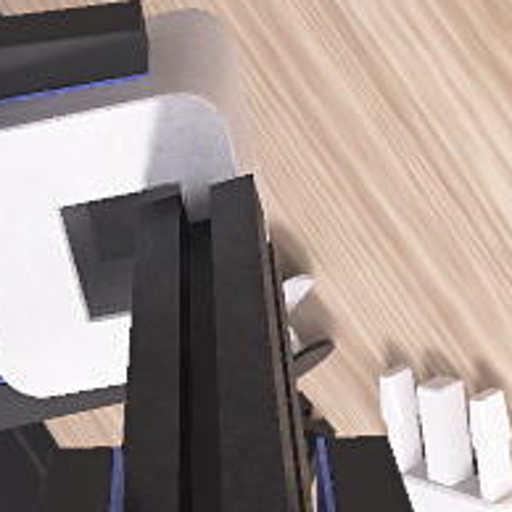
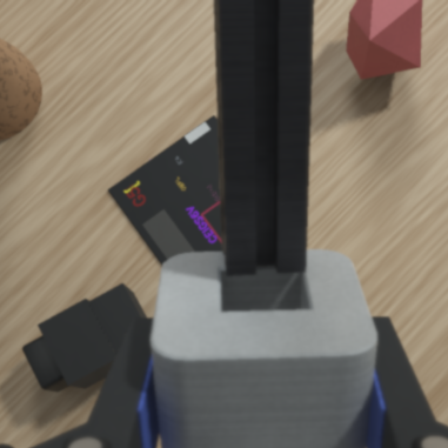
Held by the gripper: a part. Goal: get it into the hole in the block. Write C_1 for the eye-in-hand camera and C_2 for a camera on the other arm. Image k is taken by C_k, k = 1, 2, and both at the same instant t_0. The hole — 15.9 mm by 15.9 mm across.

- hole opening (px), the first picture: (133, 253)
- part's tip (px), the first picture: (211, 243)
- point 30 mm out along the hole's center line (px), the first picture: (116, 354)
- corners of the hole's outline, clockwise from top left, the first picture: (58, 208), (179, 184), (206, 297), (89, 320)
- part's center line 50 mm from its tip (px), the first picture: (218, 423)
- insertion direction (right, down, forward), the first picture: [0.03, -0.52, 0.86]
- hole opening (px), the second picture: (263, 287)
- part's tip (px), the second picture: (262, 257)
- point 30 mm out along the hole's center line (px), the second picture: (263, 126)
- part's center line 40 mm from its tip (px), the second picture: (261, 41)
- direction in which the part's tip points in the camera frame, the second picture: [0.00, 0.87, 0.49]
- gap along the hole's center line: 0.9 mm
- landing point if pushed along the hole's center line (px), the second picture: (262, 261)
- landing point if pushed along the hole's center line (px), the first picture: (211, 240)
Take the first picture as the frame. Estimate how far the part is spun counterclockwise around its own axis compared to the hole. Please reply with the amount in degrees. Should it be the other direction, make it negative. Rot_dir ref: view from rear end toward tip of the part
4
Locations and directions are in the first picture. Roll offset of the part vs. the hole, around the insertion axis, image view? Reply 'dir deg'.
ccw 4
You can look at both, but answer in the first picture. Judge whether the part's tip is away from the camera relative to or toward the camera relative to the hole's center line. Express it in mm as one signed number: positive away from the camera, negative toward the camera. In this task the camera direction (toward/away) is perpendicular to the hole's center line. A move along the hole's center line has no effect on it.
-3.1
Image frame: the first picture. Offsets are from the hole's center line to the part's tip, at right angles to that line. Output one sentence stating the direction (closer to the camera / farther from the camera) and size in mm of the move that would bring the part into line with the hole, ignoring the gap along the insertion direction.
Move it 3.1 mm farther from the camera.
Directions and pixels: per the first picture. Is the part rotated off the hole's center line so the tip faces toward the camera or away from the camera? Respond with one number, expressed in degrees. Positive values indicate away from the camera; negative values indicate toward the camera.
1
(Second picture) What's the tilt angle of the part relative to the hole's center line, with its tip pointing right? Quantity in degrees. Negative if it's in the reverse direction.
0
